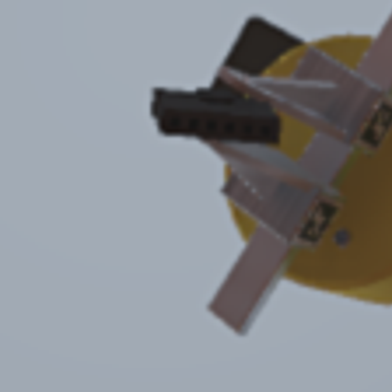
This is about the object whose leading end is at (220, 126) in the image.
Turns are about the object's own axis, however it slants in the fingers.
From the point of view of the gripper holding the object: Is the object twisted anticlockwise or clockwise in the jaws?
Clockwise

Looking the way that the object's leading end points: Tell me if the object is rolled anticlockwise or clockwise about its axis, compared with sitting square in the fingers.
Clockwise

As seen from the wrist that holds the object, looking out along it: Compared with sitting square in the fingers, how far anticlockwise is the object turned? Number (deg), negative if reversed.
-26
